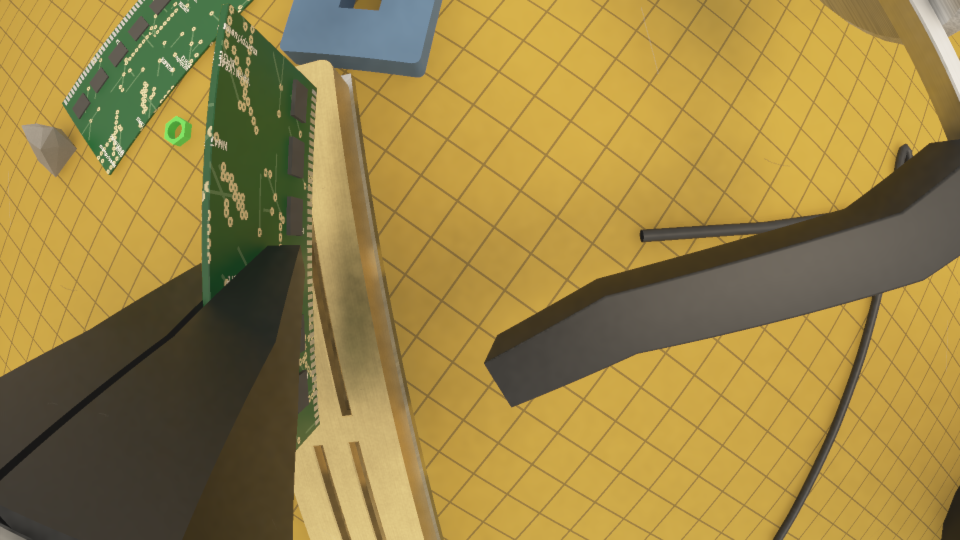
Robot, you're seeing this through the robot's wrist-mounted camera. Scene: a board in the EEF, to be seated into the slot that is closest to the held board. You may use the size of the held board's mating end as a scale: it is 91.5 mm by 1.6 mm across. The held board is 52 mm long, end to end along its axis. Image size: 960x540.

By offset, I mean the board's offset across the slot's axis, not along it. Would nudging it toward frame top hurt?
Yes
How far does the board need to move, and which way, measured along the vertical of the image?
1.2 mm toward the bottom
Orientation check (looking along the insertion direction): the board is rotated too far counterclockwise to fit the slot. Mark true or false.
False
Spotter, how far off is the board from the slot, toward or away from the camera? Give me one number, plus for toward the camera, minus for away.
+3.0 mm
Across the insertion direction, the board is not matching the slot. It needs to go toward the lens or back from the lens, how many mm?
Back from the lens, 3.0 mm.
